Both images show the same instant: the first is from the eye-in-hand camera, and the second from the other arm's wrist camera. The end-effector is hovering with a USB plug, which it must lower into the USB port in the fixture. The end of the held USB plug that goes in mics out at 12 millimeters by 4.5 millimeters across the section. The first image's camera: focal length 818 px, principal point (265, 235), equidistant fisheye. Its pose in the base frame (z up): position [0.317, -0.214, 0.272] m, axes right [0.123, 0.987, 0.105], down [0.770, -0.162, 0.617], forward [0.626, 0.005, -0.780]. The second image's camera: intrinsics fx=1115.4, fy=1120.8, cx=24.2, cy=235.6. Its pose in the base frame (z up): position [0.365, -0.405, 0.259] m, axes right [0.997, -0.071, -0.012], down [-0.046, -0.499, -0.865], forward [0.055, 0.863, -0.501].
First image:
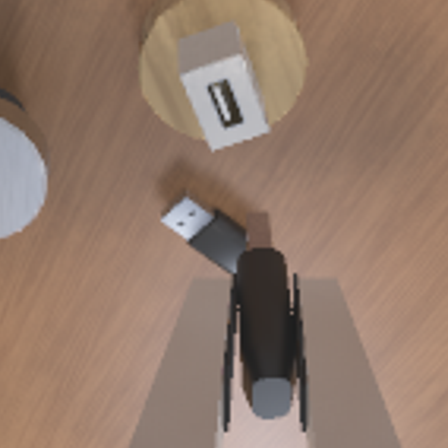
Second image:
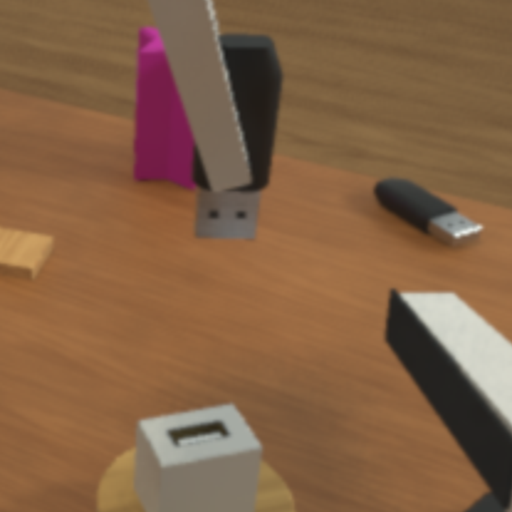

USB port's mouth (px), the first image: (225, 104)
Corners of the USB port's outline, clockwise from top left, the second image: (167, 430), (220, 420), (230, 435), (175, 446)
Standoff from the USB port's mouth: 49 mm
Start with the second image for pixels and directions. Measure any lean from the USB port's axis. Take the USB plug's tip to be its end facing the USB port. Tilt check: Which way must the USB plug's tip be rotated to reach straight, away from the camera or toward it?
The tip must be rotated 2° toward the camera.
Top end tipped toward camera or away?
toward
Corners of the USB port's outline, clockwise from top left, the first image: (206, 85), (227, 78), (244, 122), (224, 128)
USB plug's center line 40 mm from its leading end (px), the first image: (271, 394)
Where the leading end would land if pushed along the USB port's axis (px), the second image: (206, 424)
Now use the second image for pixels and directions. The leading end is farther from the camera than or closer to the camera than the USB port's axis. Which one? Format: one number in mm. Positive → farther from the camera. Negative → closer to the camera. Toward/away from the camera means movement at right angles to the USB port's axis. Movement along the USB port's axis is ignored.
3
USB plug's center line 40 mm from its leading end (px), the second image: (244, 45)
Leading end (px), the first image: (257, 235)
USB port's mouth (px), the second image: (198, 433)
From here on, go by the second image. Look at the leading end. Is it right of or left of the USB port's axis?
Right
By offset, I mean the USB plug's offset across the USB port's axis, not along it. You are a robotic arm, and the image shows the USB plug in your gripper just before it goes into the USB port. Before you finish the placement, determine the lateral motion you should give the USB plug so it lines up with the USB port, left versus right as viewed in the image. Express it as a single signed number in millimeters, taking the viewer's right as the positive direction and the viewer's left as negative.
-2 mm
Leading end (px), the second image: (223, 233)
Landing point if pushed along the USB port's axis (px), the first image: (237, 110)
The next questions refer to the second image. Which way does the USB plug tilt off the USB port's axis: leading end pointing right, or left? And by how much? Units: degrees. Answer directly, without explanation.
Left, 1 degree
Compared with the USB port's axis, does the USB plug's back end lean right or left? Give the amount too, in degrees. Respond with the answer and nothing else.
Right, 1 degree
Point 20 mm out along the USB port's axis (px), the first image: (231, 148)
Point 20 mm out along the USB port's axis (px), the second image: (204, 359)
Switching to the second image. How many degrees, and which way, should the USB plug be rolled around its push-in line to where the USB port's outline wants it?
17° counterclockwise.
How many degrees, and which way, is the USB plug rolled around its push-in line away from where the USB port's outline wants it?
17° clockwise.
